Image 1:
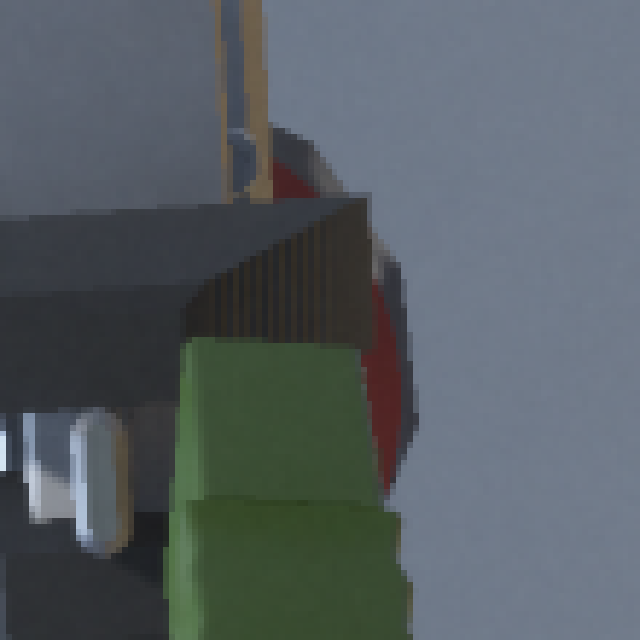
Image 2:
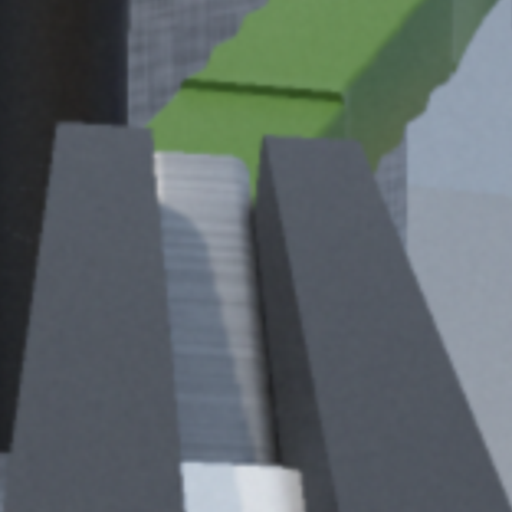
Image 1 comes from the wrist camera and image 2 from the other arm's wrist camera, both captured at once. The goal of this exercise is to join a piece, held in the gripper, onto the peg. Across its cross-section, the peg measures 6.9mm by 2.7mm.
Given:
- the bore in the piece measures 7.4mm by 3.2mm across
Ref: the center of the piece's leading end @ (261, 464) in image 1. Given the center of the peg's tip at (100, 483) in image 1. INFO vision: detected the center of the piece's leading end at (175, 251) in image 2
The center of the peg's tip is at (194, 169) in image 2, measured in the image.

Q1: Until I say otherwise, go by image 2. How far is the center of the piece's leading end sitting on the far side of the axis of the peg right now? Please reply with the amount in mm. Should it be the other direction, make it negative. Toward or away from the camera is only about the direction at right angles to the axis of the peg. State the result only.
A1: 7.6

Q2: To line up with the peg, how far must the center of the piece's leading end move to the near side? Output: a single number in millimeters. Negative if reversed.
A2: 7.6

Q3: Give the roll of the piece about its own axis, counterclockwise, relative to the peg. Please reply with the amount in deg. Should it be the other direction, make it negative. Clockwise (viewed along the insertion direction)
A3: -7.6

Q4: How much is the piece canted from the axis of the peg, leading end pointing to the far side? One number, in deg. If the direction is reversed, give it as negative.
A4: -4.0

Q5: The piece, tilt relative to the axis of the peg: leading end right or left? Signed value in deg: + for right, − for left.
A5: -21.4

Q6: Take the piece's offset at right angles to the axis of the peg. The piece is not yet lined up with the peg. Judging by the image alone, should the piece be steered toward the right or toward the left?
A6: Toward the right

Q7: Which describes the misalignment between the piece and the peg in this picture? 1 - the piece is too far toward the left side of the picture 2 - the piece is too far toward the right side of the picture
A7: 1
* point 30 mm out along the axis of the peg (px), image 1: (91, 511)
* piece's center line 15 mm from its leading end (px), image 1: (277, 601)
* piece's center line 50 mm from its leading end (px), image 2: (389, 4)
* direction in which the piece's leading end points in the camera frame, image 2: [-0.38, 0.43, -0.82]
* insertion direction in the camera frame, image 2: [-0.01, 0.50, -0.86]
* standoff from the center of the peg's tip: 3.6 mm
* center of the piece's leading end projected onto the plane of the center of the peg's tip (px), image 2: (176, 276)
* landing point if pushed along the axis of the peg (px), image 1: (260, 462)

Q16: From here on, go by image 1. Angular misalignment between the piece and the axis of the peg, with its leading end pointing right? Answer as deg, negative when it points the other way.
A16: -2.1

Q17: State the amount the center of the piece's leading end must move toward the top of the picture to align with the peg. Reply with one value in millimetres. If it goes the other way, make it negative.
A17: -1.0

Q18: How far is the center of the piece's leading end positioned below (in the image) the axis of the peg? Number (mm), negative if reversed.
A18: -1.0
